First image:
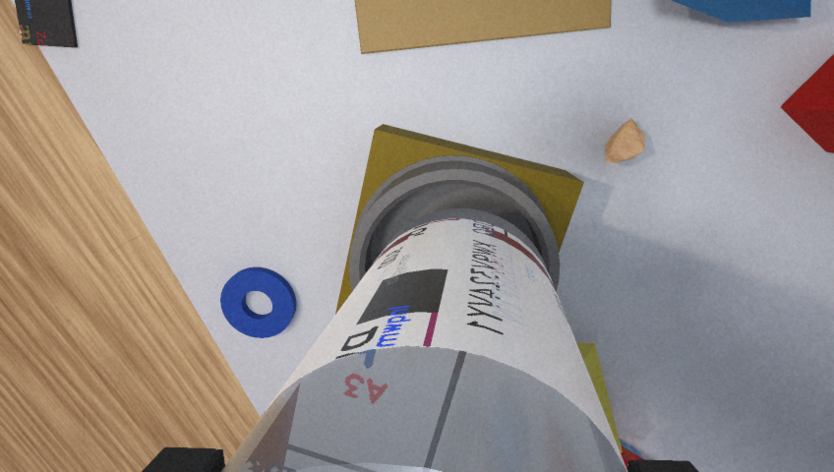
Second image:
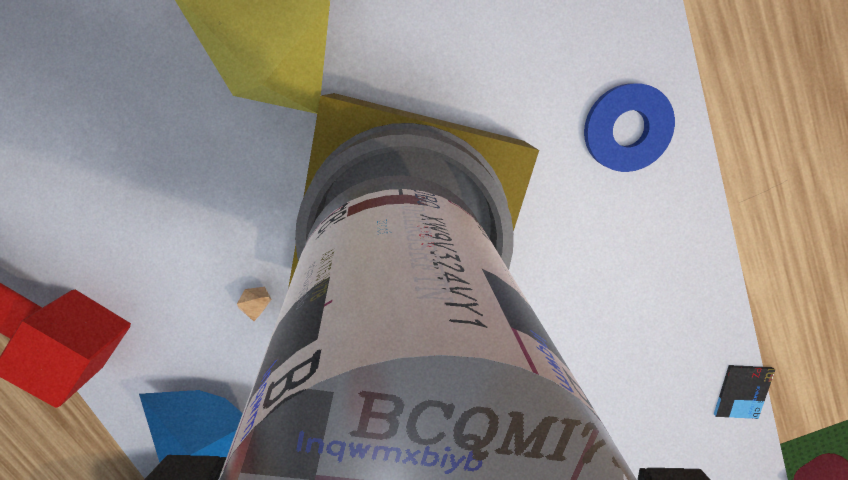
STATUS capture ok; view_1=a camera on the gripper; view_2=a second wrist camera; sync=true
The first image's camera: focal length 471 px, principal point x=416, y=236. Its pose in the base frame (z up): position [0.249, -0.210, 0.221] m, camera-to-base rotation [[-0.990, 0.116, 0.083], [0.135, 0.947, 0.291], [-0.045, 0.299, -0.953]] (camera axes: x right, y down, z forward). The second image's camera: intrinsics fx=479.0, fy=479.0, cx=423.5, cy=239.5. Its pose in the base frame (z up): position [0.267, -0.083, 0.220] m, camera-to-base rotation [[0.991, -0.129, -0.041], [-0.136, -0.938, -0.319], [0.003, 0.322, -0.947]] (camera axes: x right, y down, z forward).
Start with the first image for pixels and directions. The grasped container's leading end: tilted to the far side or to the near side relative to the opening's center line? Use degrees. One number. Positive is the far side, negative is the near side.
+3.1
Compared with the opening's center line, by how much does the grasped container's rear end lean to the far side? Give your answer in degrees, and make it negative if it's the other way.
-3.1
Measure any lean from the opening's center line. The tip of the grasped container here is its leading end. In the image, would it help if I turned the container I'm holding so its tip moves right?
No
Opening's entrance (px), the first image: x=453, y=273
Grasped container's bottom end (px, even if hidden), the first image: x=460, y=292
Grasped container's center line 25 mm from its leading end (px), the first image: x=456, y=323
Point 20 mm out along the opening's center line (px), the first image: x=454, y=295
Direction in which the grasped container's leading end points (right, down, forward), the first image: [0.14, -0.25, 0.96]
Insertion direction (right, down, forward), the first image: [0.05, -0.30, 0.95]
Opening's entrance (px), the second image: x=404, y=245
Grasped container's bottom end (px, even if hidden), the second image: x=397, y=262
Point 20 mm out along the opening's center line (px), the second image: x=402, y=265
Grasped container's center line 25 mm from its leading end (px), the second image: x=400, y=297
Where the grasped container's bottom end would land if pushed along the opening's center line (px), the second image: x=399, y=245
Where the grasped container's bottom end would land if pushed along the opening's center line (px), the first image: x=458, y=273
